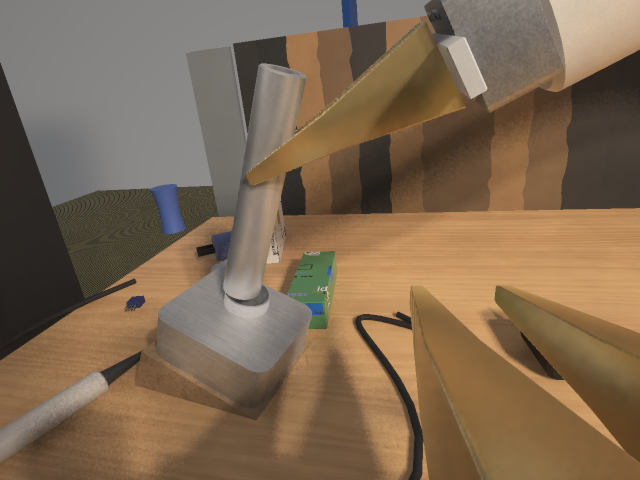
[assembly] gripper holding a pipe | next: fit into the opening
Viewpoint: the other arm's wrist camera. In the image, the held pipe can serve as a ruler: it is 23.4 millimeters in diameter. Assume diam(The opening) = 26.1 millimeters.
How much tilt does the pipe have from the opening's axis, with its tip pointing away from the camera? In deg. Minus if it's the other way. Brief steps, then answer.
If it were straight, the pipe would be seen about 52° from end-on
It's seen about 53° from end-on
Its tail end leans 53 - 52 = 1° away from the camera, so its tip points towards the camera
Final answer: -1
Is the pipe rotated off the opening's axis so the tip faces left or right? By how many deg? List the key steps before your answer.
Tip at (242, 287)
50 mm back along its center line: (255, 219)
If it were straight, that would be at (254, 219)
The difference has a component of 0.3 px right
At about 1.77 px/mm, that's 0.3 / 1.77 = 0.2 mm
Its tail end leans asin(0.2 / 50) = 0° that way
Final answer: 0°
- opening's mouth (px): (248, 292)
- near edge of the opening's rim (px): (246, 305)
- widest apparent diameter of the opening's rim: 41 px
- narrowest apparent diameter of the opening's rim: 26 px
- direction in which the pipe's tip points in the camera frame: [-0.24, 0.85, 0.47]
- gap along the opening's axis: 1.7 mm
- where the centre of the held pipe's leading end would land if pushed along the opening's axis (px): (241, 289)
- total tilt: 1°
